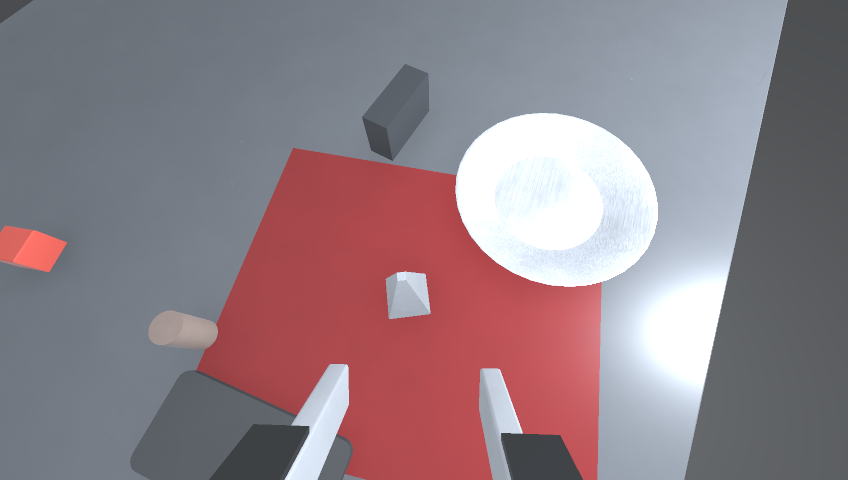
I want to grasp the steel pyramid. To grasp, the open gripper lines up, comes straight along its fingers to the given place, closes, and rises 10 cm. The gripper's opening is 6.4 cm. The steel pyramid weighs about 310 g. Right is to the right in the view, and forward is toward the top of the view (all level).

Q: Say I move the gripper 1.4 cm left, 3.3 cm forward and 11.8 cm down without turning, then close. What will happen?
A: The fingers miss it, and close on air.

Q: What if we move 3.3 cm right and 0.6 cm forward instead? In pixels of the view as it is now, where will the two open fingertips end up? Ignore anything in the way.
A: (416, 373) and (546, 377)

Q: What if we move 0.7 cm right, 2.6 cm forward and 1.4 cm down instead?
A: (370, 334) and (486, 337)

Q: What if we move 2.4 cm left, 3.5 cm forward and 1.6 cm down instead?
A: (318, 318) and (429, 320)

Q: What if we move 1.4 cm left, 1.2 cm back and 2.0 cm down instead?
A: (328, 410) and (448, 414)

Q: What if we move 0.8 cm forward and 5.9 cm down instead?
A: (370, 370) and (467, 373)

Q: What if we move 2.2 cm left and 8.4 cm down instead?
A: (344, 383) and (433, 386)

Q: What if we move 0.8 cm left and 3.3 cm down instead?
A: (347, 384) and (458, 388)

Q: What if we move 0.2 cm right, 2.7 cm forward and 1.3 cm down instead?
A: (362, 332) and (478, 335)
